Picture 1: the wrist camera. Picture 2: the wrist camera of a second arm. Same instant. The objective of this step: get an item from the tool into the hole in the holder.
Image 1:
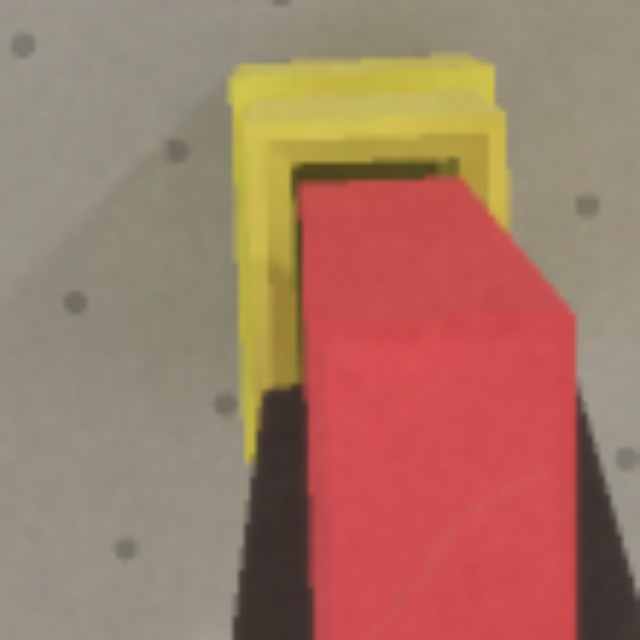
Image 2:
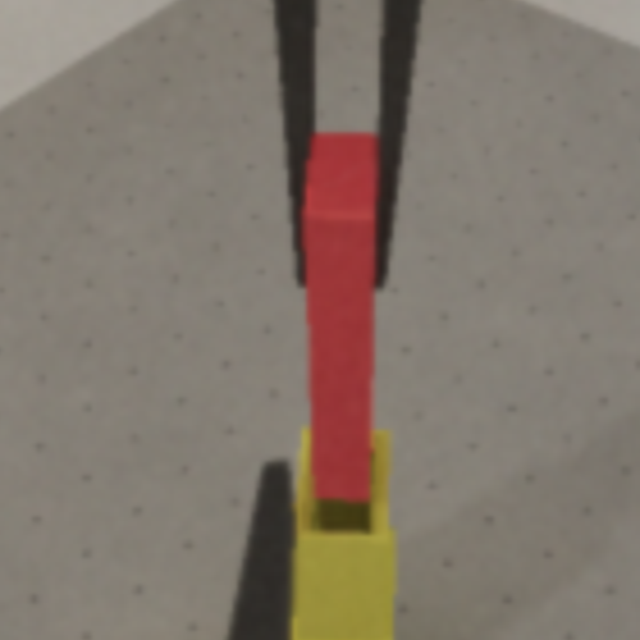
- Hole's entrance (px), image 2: (343,482)
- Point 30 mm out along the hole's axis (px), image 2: (343,384)
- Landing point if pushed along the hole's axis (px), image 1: (380,325)
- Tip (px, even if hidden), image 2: (343,459)
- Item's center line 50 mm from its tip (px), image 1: (417,474)
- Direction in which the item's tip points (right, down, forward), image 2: [0.01, 0.63, 0.78]
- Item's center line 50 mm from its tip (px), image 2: (342,279)
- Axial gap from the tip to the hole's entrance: 7 mm
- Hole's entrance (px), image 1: (380,325)
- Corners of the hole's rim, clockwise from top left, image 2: (316,439), (375,441), (371,527), (310,525)

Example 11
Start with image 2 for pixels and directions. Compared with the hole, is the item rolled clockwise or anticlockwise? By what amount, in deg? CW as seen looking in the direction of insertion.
0 deg
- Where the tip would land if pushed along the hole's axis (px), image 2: (343,482)
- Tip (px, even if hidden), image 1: (383,339)
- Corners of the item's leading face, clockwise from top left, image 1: (311,194), (449,188), (454,481), (320,485)
